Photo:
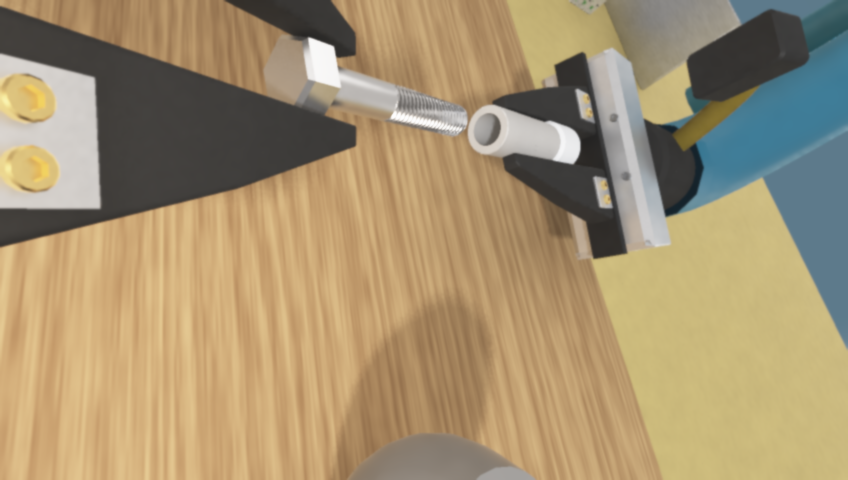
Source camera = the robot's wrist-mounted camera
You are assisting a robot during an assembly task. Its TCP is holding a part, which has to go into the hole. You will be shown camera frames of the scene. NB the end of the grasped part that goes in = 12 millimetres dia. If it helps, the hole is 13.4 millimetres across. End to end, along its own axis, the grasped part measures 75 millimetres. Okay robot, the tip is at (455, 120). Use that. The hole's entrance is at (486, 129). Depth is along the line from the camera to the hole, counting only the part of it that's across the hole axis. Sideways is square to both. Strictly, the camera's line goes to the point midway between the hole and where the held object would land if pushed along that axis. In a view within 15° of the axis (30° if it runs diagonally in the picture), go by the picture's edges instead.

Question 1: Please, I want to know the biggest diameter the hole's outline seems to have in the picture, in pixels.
34 px
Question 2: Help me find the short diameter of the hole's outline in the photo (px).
26 px
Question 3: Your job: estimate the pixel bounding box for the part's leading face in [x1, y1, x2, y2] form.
[442, 105, 467, 136]
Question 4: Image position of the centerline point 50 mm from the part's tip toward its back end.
(359, 94)
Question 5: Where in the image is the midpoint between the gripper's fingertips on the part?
(346, 92)
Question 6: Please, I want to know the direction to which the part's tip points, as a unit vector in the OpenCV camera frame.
[0.61, -0.05, 0.79]
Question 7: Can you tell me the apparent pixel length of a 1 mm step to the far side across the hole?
2.0
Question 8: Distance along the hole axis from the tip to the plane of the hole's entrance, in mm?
21.6 mm
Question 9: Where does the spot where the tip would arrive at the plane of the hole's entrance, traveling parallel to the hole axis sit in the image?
(487, 129)
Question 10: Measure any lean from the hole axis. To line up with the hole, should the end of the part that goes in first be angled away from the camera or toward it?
toward
